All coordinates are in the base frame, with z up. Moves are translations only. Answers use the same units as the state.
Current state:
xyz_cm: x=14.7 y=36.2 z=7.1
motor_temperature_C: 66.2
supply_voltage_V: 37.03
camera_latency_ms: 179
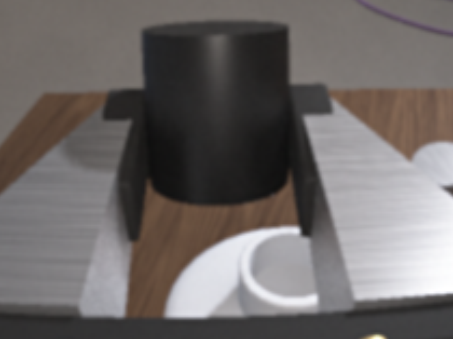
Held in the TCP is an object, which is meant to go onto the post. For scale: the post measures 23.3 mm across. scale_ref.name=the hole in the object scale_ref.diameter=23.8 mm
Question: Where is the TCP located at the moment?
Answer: x=14.7 y=36.2 z=7.1
